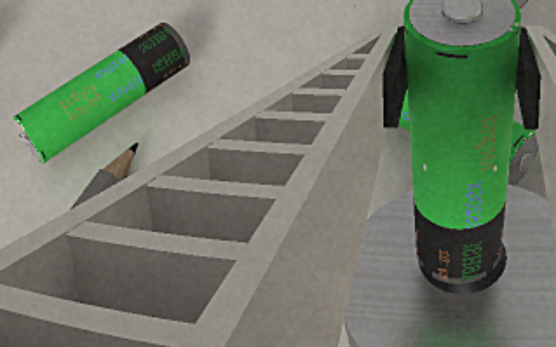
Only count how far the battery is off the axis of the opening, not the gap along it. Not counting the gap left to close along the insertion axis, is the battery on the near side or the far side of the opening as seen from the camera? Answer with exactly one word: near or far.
far
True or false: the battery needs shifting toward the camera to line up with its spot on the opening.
True
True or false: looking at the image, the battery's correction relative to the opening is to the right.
True
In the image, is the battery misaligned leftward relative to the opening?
Yes
